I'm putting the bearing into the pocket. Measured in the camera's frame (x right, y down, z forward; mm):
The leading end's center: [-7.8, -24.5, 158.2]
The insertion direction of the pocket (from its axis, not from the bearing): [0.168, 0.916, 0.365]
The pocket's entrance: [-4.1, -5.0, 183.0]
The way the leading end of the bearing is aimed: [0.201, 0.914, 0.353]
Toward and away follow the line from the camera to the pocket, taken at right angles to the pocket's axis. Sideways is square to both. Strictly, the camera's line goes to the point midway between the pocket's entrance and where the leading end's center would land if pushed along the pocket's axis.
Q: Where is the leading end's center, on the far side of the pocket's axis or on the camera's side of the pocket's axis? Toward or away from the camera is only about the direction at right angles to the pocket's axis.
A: Camera's side
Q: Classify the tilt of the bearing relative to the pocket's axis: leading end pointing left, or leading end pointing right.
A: Right
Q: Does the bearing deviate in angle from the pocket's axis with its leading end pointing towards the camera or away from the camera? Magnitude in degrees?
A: 1° towards
